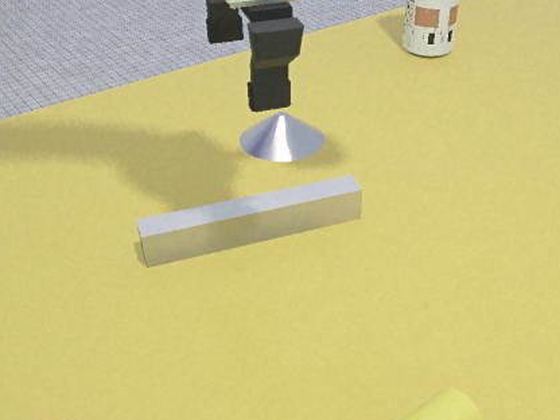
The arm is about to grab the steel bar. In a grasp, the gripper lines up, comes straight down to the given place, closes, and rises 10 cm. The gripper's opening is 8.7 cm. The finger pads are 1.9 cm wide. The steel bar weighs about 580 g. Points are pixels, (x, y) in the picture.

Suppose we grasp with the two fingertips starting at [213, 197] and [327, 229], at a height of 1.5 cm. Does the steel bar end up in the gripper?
Yes
